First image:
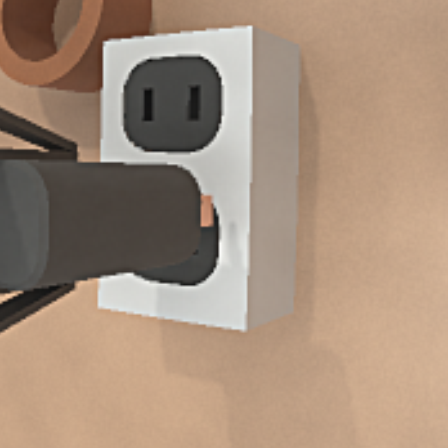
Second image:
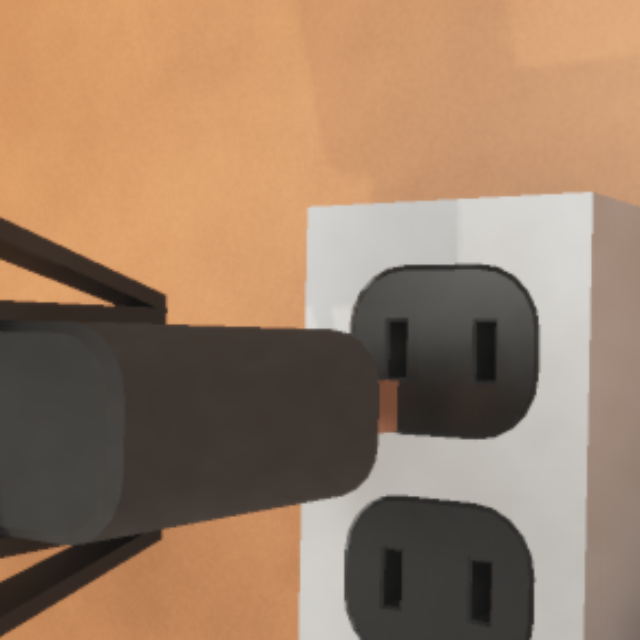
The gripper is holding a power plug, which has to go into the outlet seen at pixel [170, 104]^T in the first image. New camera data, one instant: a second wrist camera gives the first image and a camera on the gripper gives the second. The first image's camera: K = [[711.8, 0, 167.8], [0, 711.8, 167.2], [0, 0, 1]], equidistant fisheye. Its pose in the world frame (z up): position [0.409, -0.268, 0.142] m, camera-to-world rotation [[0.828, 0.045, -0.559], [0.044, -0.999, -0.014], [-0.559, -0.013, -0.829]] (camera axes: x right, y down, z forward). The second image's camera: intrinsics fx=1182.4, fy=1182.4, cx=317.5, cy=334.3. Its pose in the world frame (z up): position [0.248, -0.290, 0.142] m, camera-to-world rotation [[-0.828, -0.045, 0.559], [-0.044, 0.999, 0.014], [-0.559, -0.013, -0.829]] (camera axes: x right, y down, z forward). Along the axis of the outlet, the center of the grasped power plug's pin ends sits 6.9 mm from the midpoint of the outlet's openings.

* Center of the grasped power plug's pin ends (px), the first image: (184, 208)
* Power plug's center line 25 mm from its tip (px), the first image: (110, 213)
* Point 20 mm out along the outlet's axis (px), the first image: (115, 95)
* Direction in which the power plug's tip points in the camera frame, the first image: [0.56, 0.01, 0.83]
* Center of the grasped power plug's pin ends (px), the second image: (350, 403)
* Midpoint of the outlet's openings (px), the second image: (434, 585)
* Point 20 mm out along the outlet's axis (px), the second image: (350, 613)
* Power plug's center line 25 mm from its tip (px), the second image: (227, 411)
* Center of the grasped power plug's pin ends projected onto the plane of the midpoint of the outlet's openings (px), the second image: (378, 401)
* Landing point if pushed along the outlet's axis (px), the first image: (201, 207)
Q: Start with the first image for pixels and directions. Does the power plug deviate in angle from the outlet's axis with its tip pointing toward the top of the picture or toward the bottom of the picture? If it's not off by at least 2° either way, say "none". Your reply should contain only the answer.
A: none
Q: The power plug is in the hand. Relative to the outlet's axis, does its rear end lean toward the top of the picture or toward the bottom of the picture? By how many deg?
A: 0°
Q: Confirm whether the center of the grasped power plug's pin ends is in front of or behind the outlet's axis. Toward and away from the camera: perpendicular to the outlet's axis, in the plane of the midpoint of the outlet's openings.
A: In front
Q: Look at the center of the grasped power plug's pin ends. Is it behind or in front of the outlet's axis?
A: In front
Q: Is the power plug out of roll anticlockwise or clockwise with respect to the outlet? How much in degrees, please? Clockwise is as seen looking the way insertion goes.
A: 0°
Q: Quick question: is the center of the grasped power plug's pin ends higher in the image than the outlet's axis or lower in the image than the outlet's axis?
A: Lower
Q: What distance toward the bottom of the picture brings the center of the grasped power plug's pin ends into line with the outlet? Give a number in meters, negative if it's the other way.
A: -0.0227
